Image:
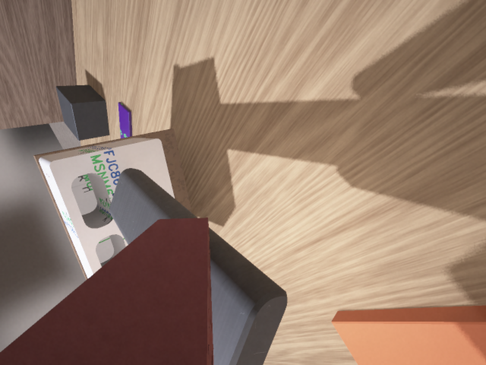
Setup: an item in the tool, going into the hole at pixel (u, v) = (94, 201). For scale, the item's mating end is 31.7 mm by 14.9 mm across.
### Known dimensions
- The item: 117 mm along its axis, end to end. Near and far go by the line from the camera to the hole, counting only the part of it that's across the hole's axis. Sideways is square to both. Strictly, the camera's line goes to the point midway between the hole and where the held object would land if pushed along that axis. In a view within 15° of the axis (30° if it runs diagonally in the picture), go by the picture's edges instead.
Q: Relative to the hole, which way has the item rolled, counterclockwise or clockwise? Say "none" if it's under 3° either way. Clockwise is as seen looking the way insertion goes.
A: clockwise

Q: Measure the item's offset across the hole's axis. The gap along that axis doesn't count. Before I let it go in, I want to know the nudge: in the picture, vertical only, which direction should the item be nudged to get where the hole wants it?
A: Down

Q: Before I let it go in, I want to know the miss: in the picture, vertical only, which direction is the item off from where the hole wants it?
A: Up

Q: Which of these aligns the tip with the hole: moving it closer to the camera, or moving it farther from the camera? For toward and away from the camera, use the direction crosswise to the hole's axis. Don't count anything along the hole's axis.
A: closer

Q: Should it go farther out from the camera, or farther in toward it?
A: Farther in toward the camera, 11 mm.

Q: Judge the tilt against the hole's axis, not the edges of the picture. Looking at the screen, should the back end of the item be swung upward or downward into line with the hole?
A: upward

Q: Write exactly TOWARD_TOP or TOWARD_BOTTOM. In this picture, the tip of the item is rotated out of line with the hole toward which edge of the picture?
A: TOWARD_TOP

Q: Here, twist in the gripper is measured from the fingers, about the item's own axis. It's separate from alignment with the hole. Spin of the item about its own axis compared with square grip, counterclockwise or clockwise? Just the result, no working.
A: clockwise
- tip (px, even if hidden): (127, 192)
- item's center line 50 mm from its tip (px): (157, 229)
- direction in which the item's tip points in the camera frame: [-0.63, -0.30, 0.72]
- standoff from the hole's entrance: 7 mm
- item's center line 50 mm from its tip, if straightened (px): (170, 211)
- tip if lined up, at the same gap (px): (97, 203)
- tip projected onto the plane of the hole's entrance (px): (123, 191)
